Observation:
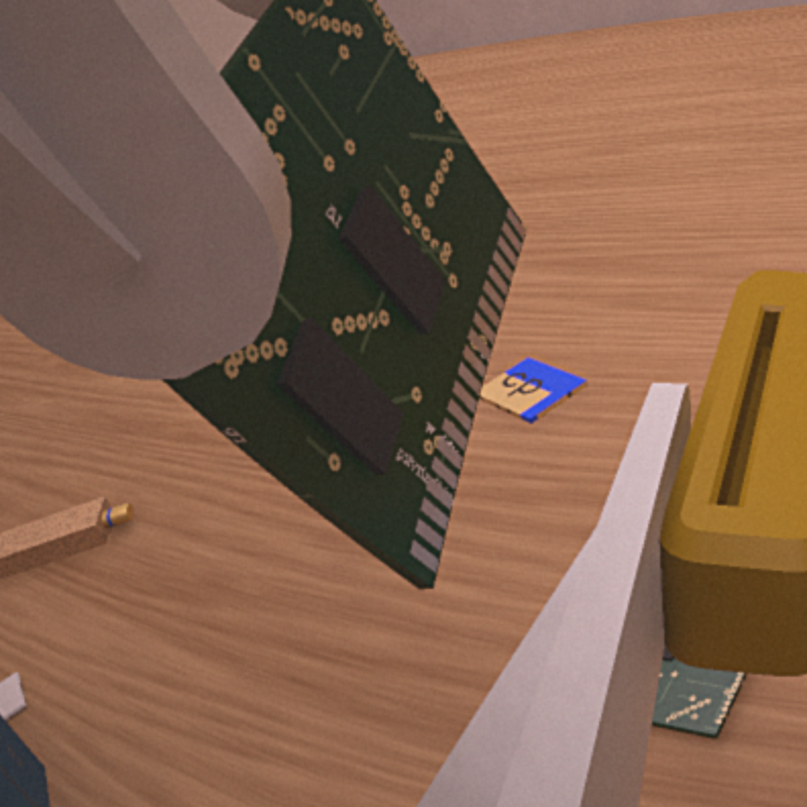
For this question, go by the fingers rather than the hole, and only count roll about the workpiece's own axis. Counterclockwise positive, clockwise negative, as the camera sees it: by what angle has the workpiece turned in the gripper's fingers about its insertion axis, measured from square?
-15°

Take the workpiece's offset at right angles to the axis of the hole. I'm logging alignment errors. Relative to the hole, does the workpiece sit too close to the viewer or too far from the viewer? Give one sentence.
It sits too close to the viewer.

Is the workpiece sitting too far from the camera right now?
No

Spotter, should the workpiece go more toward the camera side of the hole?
No

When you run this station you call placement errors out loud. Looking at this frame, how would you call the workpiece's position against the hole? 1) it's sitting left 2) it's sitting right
1

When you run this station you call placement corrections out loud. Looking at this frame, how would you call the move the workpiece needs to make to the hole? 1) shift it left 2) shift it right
2

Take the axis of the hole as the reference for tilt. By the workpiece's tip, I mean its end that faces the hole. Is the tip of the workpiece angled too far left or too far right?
Too far right

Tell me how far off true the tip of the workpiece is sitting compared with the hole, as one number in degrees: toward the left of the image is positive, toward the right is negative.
-24°

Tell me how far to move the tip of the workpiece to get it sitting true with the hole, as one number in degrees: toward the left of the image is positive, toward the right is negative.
24°

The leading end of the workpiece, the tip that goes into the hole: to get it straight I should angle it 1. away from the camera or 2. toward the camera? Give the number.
2
